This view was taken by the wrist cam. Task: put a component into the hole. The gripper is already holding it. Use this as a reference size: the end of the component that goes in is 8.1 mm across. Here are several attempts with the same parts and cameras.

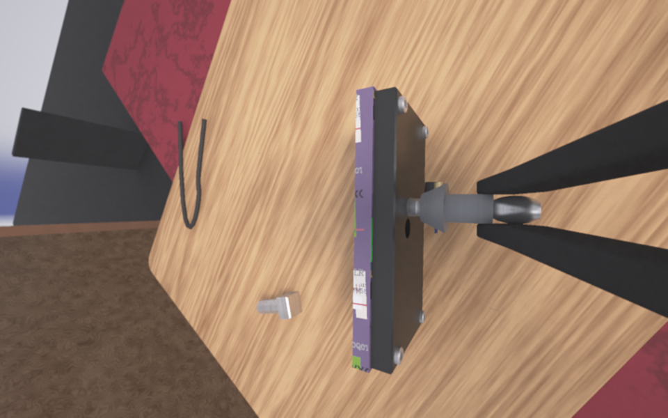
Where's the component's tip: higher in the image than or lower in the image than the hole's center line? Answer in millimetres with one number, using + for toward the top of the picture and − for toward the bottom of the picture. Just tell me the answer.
10

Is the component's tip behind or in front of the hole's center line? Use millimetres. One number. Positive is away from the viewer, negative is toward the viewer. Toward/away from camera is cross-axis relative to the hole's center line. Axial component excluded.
0
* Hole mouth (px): (407, 228)
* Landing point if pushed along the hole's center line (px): (408, 207)
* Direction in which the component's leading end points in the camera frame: [-0.87, -0.03, 0.50]

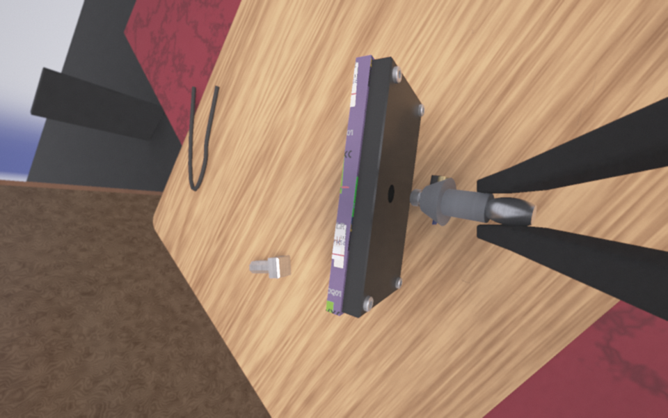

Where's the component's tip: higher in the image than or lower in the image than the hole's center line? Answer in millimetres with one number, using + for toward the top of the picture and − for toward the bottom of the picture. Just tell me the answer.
-1

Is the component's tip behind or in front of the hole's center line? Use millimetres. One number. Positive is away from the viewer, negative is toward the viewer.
3
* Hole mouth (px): (391, 193)
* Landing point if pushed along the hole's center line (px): (393, 195)
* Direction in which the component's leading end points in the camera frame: [-0.70, -0.17, 0.70]

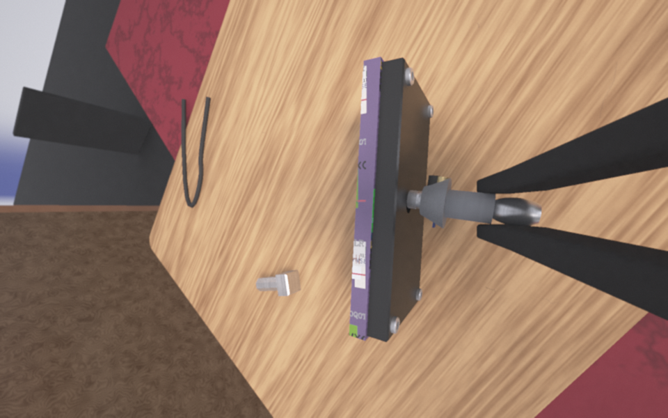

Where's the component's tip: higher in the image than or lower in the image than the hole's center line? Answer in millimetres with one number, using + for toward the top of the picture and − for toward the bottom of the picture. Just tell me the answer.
2

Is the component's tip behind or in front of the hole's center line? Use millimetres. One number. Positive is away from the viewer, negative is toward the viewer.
-2
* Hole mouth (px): (408, 203)
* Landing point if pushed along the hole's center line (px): (408, 198)
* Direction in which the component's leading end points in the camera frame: [-0.87, -0.14, 0.47]

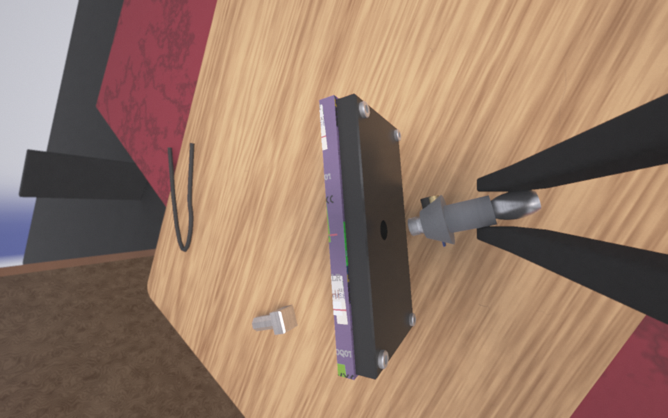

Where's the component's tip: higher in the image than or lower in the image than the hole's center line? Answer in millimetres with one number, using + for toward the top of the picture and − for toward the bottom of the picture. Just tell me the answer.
1

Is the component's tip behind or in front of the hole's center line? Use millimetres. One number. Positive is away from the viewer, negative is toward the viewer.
5
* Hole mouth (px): (383, 230)
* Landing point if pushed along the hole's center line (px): (387, 228)
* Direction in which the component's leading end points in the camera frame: [-0.84, 0.24, 0.49]

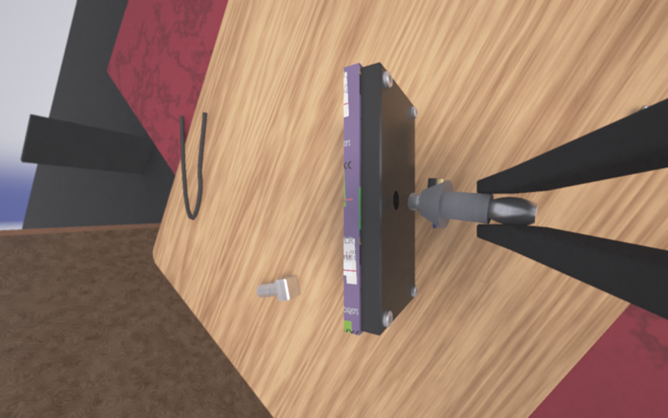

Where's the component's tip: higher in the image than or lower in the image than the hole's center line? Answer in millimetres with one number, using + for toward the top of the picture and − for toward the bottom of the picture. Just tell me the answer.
-1

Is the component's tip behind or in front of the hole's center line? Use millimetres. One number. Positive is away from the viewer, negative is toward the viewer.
3
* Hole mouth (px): (396, 200)
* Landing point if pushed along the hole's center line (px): (398, 201)
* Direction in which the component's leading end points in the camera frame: [-0.76, -0.11, 0.64]

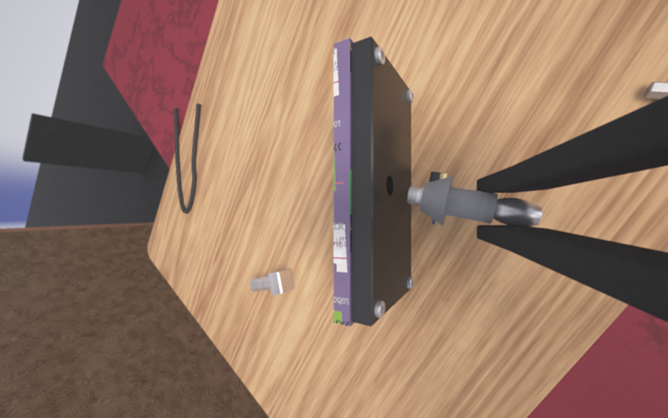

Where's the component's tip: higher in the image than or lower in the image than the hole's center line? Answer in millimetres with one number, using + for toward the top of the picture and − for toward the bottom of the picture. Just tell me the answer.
-4

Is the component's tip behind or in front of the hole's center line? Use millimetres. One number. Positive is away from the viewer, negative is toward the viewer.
3
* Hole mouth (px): (389, 185)
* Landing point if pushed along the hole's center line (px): (392, 195)
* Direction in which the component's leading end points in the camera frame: [-0.88, -0.19, 0.43]

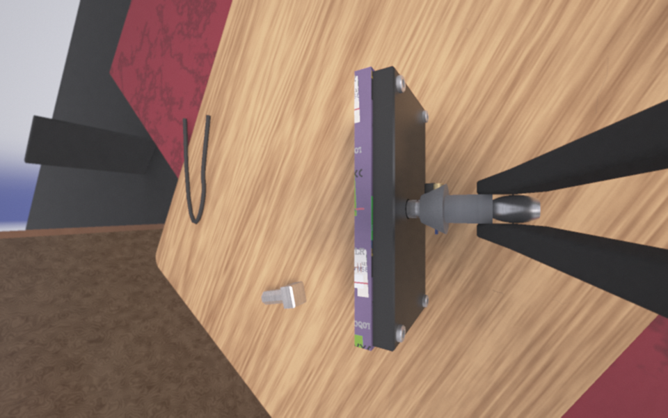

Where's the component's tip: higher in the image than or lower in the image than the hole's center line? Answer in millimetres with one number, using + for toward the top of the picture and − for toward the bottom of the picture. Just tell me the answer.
0

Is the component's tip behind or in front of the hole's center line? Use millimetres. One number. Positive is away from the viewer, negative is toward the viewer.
0
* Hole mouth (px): (408, 208)
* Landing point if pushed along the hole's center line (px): (408, 209)
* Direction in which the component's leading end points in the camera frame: [-0.86, 0.00, 0.52]

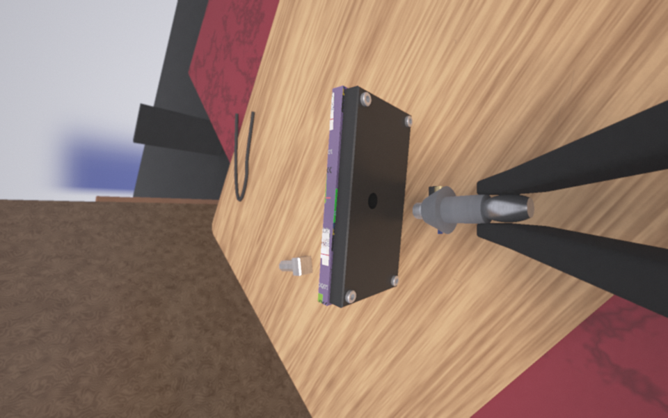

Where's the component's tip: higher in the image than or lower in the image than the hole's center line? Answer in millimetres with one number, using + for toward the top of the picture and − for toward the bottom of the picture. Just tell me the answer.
-3

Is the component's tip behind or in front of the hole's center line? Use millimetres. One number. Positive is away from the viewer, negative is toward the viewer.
2
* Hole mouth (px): (372, 200)
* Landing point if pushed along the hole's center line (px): (374, 206)
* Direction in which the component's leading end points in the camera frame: [-0.60, 0.03, 0.80]
